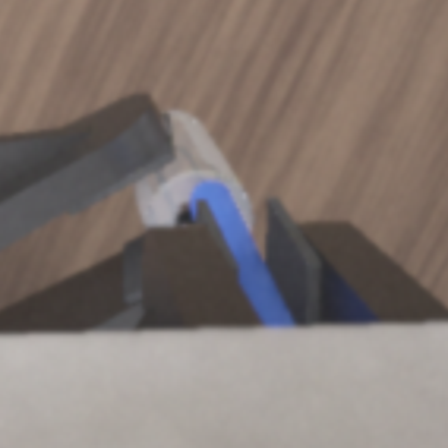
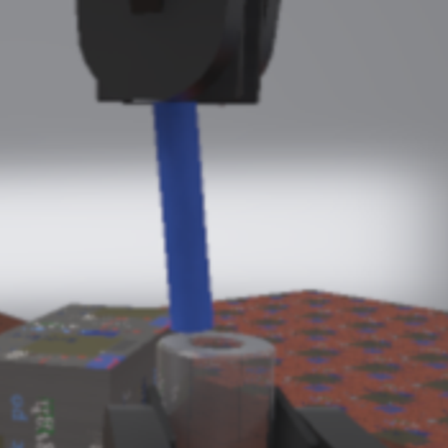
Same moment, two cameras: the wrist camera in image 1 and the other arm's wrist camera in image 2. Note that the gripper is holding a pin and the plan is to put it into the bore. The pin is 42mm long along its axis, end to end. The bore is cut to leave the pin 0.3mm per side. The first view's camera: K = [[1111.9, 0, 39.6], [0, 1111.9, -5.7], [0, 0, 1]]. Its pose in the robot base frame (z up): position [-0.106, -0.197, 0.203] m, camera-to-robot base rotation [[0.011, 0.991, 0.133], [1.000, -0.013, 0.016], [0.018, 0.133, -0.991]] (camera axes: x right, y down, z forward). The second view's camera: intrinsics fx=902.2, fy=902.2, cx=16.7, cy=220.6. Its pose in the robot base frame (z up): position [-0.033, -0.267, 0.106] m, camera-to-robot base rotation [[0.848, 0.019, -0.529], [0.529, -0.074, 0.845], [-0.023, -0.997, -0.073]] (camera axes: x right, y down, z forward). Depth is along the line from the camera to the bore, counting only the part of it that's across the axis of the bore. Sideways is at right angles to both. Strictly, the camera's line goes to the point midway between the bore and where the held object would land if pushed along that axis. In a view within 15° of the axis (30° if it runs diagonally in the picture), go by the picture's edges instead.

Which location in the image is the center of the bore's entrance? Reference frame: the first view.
[200, 222]

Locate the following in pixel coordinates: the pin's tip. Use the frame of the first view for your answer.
[211, 200]

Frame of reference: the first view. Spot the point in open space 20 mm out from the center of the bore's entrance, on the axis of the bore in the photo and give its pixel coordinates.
[237, 301]

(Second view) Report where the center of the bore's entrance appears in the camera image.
[215, 342]

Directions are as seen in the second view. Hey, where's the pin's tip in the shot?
[192, 329]

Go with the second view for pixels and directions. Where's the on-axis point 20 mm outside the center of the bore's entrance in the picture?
[219, 147]

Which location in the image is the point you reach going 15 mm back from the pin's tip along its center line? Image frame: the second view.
[181, 187]

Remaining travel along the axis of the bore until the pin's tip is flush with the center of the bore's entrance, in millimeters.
1 mm

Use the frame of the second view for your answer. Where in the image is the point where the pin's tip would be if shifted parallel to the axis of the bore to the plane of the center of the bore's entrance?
[192, 337]

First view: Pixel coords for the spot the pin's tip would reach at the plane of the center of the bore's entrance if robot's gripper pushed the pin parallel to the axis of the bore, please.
[209, 197]

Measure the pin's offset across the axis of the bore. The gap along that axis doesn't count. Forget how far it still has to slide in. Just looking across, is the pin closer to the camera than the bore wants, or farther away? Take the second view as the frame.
farther away

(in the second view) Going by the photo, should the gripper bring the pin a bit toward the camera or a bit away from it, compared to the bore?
A bit toward the camera, 2 mm.

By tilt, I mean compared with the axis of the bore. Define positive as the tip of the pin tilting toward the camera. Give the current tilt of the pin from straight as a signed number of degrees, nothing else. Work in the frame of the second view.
-2.2

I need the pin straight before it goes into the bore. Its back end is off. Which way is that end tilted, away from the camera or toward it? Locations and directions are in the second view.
Toward the camera.
